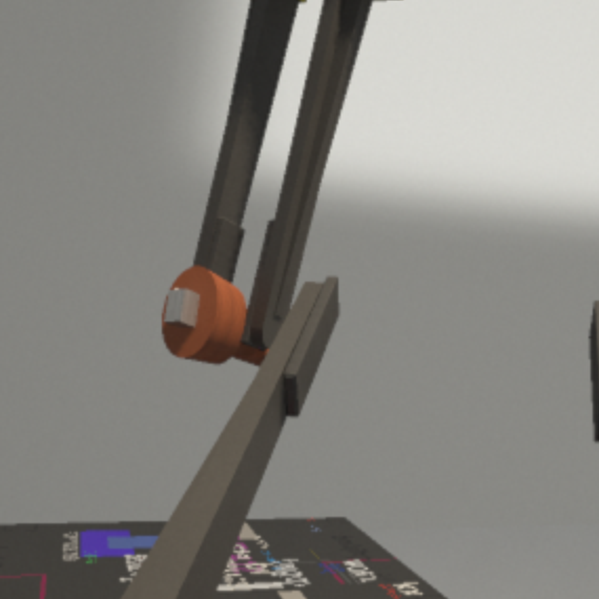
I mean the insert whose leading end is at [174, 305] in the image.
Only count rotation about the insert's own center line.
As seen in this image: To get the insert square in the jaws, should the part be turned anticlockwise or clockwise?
clockwise
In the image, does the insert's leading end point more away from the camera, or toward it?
toward
